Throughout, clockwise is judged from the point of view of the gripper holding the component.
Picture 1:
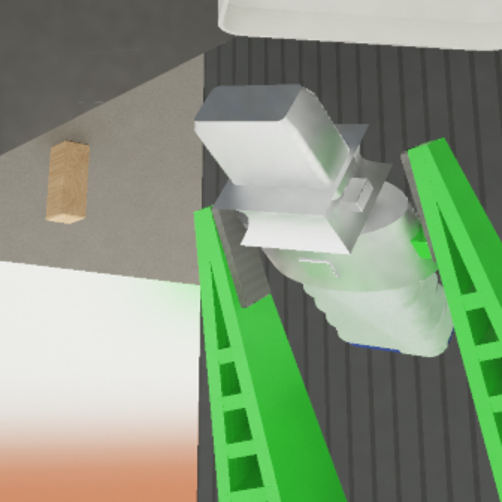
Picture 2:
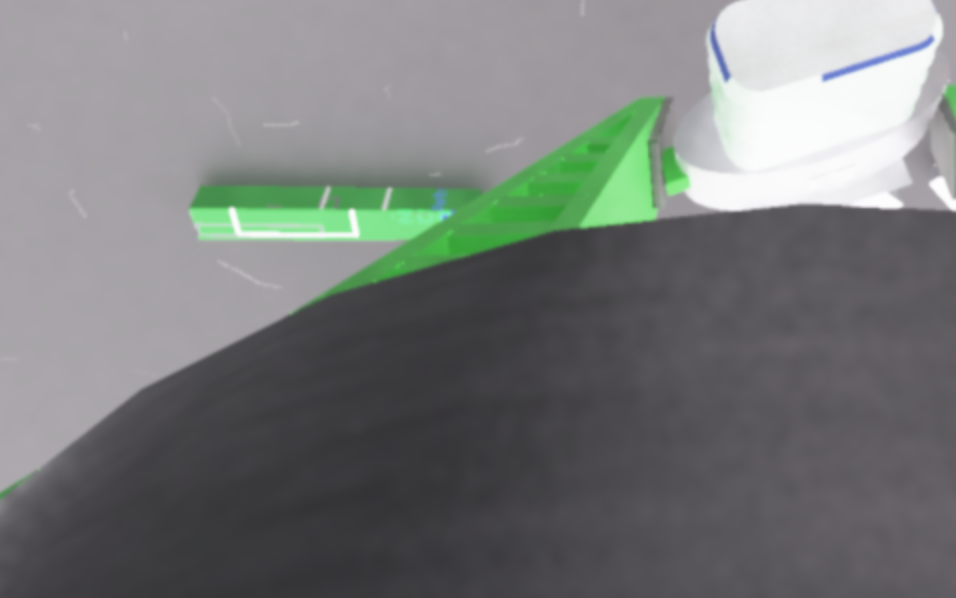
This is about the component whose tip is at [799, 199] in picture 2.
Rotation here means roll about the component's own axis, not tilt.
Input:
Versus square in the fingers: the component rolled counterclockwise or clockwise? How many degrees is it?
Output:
counterclockwise, 18°

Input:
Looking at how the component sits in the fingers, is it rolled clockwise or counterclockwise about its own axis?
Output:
counterclockwise
